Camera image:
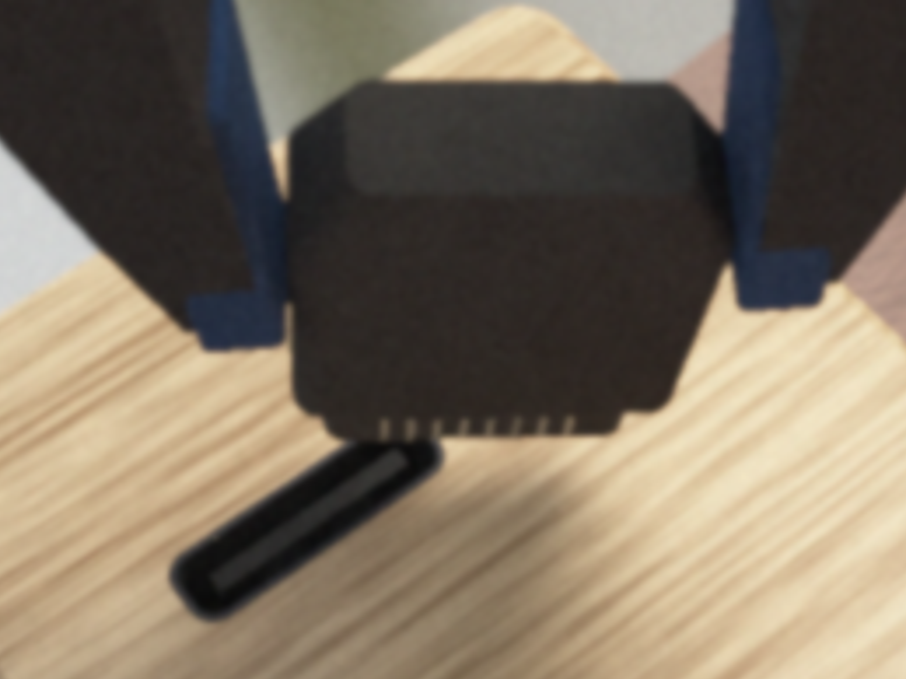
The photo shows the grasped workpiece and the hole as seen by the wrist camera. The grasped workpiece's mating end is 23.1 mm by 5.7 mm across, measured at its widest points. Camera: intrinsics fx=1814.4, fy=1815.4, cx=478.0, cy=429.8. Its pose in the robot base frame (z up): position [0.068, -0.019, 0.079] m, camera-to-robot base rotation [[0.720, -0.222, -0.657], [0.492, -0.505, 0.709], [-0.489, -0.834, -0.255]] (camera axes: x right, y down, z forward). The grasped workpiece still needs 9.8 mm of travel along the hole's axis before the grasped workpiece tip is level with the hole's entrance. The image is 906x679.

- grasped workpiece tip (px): (472, 406)
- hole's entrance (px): (308, 513)
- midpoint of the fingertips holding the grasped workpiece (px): (506, 261)
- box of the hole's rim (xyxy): [176, 418, 438, 615]
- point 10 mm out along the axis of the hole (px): (291, 453)
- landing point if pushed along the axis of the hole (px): (479, 468)
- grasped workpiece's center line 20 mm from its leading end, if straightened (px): (454, 255)
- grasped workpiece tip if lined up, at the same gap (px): (291, 454)

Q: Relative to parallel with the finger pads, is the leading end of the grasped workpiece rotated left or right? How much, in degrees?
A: 7.4° left

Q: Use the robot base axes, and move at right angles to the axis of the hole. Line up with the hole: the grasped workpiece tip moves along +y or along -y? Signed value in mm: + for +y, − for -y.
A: -10

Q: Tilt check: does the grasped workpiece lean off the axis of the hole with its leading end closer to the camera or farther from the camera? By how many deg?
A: 7.2° farther

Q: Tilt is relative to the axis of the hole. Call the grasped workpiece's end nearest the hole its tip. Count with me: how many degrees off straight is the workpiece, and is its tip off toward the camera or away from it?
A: 7.2 degrees, away from the camera.

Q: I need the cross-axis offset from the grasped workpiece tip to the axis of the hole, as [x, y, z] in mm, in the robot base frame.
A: [-10.0, -9.5, 4.0]

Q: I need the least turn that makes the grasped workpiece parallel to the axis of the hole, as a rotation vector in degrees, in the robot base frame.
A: [-3, -9, -2]

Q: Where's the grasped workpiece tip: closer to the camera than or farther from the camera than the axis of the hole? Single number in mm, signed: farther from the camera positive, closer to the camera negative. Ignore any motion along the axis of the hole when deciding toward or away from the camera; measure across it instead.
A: +1

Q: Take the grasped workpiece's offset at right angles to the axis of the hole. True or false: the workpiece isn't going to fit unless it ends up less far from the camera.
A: True

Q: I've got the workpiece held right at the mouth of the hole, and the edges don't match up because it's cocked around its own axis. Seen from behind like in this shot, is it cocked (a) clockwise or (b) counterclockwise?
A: a

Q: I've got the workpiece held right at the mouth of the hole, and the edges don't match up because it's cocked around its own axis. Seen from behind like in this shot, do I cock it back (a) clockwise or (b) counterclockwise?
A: b

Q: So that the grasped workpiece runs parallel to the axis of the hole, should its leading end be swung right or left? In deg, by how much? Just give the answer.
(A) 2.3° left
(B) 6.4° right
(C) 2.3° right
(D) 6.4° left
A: B

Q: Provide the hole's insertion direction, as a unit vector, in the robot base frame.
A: [-0.64, 0.39, -0.66]
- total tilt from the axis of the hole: 9.6°
